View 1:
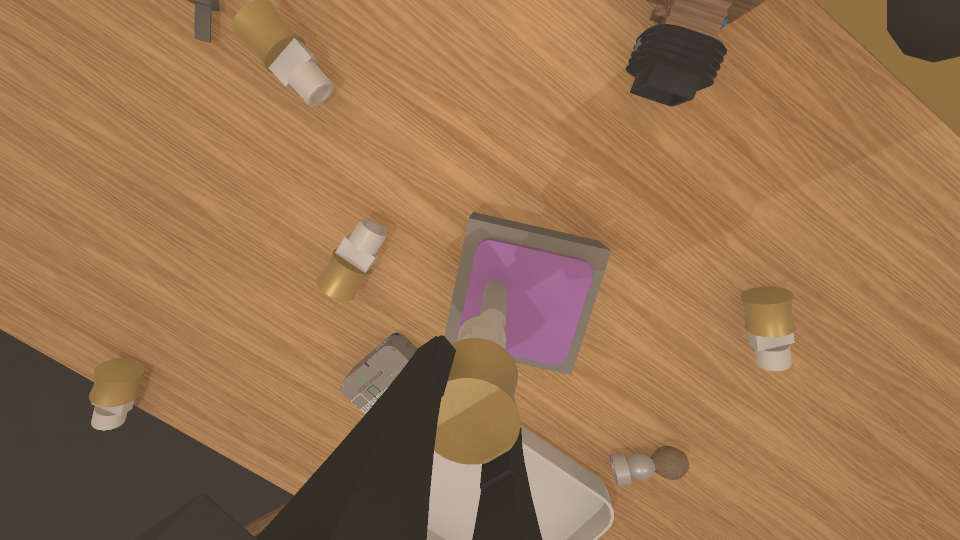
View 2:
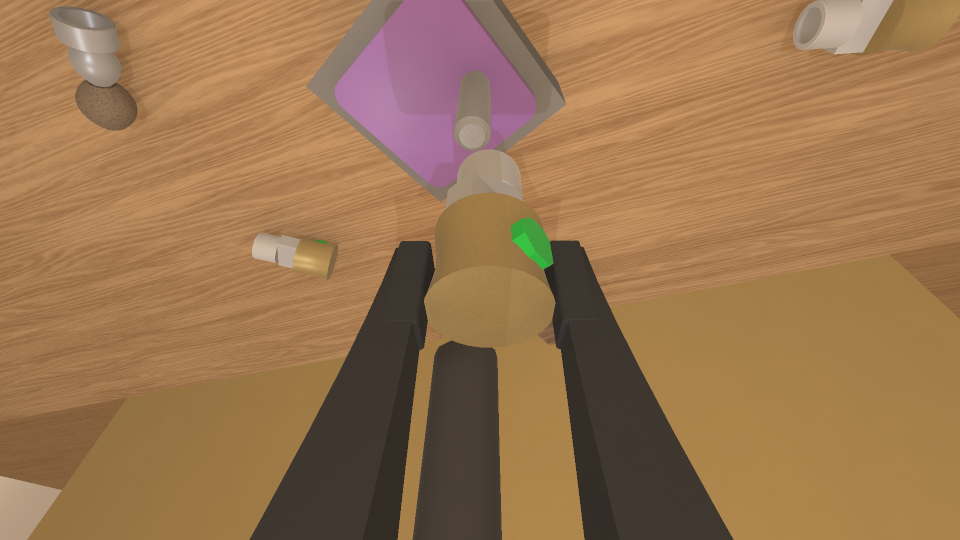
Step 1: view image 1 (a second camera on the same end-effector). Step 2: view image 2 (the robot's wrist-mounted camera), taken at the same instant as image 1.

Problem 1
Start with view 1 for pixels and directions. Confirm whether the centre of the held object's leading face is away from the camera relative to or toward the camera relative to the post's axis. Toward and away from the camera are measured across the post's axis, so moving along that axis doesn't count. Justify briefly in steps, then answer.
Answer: View 1: leading end at (482, 337), post at (492, 323)
View 2: leading end at (489, 177), post at (472, 136)
Let g be the gap along the axis, d the offset away from view 1's camera, and s the offset to the right in view 1
s ≈ -3.7 mm
In view 1 it looks 6.3 mm out along the axis: 0.41 g + 0.91 d + 0.02 s = 6.3
In view 2 it looks 11.7 mm out along the axis: 0.44 g - 0.55 d + 0.71 s = 11.7
Solving: g = 26.4 mm, d = -4.9 mm
Answer: Toward
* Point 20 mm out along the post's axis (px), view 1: (490, 342)
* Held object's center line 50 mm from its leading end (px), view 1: (470, 417)
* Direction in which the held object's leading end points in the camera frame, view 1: [0.05, -0.27, 0.96]
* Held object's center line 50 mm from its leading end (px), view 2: (489, 303)
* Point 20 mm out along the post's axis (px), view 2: (470, 165)
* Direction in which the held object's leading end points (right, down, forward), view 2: [0.00, -0.72, 0.70]
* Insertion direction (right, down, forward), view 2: [0.00, -0.72, 0.70]
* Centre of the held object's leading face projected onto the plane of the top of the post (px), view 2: (488, 138)
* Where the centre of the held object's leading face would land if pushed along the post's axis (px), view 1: (485, 313)
